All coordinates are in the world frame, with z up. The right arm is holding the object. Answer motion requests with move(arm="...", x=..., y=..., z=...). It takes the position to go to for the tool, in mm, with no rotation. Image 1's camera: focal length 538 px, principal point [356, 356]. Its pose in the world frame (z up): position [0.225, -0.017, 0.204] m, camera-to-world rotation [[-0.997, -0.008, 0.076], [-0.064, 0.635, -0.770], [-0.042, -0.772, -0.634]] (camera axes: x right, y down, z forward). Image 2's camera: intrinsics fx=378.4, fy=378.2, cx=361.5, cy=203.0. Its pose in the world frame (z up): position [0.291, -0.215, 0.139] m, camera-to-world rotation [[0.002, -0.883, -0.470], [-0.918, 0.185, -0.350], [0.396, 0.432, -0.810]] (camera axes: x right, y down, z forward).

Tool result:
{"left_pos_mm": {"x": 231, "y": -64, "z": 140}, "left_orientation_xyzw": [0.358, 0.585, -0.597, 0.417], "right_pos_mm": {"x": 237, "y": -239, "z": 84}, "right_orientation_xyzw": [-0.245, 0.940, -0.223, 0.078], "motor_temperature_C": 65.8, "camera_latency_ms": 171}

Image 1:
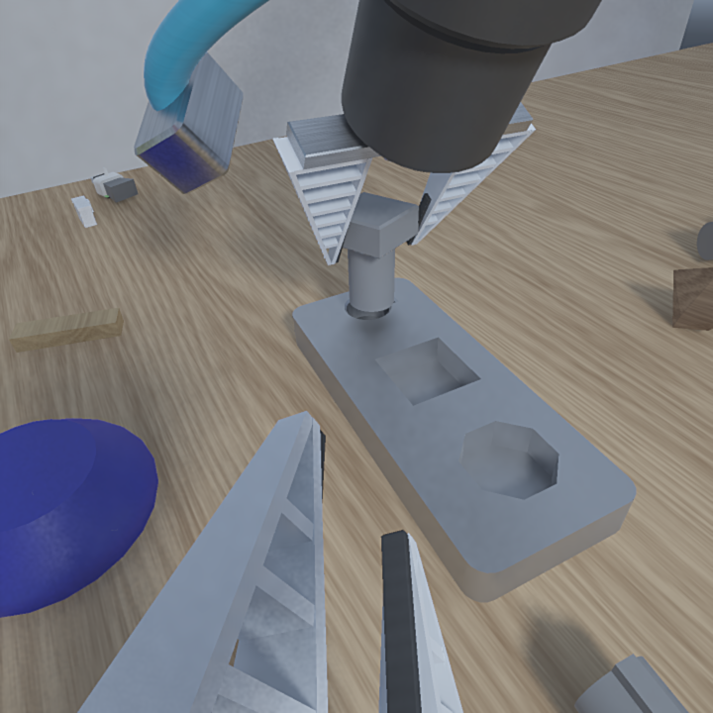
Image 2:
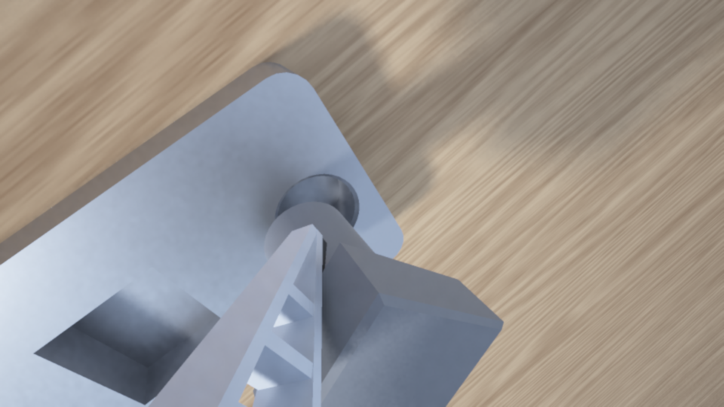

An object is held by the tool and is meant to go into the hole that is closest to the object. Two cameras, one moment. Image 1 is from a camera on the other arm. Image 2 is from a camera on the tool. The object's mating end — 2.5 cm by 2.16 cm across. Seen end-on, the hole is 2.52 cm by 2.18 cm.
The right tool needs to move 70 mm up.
move(arm="right", x=237, y=-239, z=154)
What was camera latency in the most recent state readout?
171 ms
